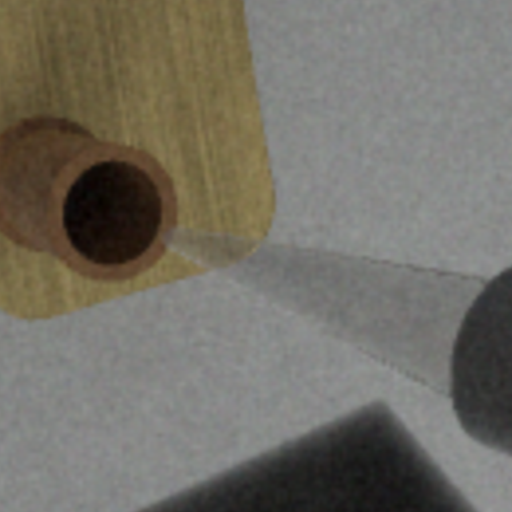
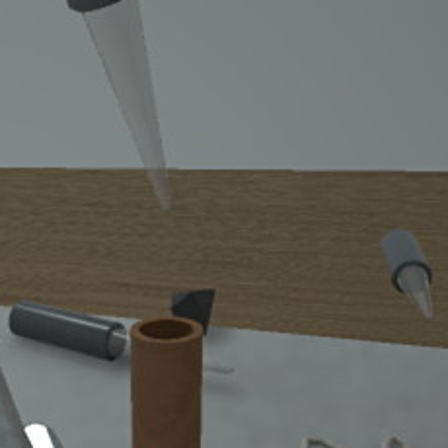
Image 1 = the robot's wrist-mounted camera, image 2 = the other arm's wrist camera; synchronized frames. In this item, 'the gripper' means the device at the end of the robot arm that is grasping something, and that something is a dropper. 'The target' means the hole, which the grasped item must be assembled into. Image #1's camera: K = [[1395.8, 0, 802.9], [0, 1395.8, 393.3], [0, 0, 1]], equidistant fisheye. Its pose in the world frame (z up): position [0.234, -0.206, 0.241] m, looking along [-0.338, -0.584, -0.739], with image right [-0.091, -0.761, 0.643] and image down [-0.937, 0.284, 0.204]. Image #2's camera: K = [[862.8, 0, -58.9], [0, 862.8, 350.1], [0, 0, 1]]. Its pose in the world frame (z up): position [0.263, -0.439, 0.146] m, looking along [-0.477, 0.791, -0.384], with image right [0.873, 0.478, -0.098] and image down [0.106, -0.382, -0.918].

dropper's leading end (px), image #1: (172, 237)
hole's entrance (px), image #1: (112, 213)
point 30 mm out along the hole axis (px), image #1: (169, 238)
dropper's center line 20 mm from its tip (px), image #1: (283, 275)
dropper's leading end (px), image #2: (167, 207)
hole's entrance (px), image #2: (166, 329)
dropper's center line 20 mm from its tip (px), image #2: (145, 130)
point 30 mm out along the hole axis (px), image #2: (166, 211)
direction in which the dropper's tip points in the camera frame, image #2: [0.38, 0.77, 0.52]
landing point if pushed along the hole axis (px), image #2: (166, 329)
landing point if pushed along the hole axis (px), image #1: (113, 211)
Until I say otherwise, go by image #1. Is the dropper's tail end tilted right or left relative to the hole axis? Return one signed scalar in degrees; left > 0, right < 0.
-18.3
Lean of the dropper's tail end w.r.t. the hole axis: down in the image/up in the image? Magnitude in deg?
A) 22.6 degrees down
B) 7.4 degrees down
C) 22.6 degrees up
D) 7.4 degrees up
B
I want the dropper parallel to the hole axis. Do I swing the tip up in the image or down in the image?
down
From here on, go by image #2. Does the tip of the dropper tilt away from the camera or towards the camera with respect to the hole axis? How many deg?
14.5 degrees away
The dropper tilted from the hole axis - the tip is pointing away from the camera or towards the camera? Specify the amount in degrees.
14.5 degrees away
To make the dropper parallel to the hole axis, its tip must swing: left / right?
left
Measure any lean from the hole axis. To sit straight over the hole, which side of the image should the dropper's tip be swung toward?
Left
